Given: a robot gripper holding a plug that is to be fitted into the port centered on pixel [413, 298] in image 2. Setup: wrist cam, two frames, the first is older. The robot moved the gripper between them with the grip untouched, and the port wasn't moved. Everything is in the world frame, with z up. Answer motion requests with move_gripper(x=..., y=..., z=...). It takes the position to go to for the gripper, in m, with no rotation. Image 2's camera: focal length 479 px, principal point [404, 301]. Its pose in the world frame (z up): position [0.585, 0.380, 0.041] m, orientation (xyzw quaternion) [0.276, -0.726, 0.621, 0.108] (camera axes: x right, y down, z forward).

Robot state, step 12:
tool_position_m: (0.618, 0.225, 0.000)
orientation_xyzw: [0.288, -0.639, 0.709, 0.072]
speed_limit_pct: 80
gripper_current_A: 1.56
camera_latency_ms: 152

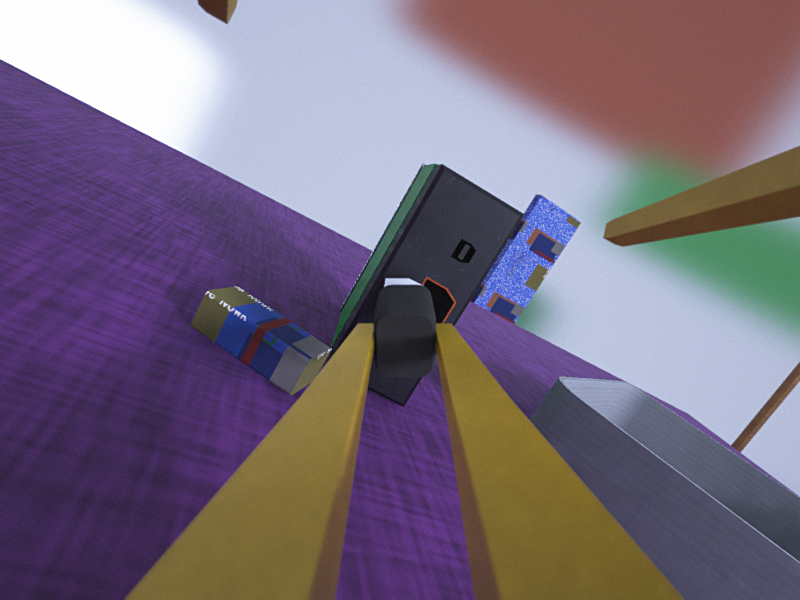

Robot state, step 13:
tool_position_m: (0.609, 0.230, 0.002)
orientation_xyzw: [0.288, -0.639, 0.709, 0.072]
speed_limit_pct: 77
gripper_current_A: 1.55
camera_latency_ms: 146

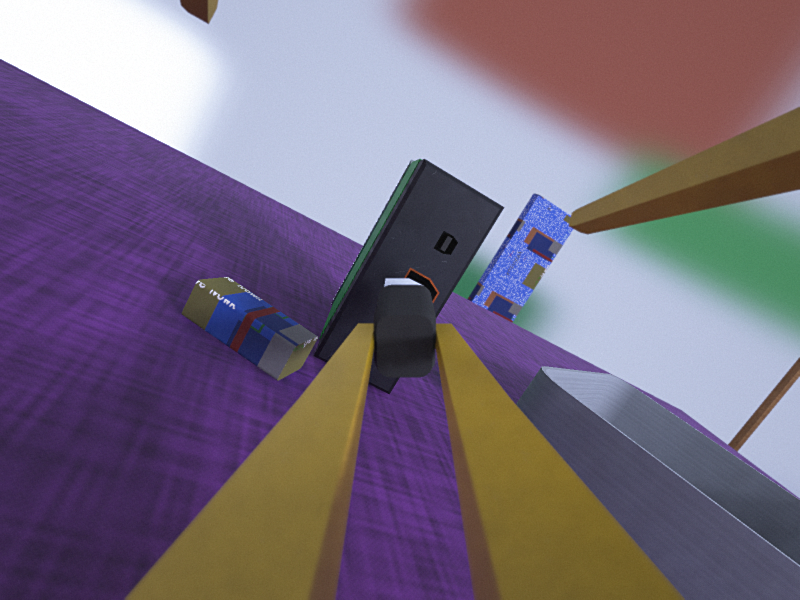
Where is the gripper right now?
(0.609, 0.230, 0.002)

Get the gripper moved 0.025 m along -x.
move_gripper(x=0.584, y=0.230, z=0.002)

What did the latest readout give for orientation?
[0.288, -0.639, 0.709, 0.072]

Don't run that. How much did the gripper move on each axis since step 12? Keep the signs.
(-0.009, 0.005, 0.002)

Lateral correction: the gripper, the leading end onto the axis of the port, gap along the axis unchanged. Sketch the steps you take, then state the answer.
Now at (0.609, 0.230, 0.002)
Move by (-0.005, -0.002, 0.000)
x: 0.609 - 0.005 = 0.604
y: 0.230 - 0.002 = 0.228
z: 0.002 + 0.000 = 0.002
=> move_gripper(x=0.604, y=0.228, z=0.002)
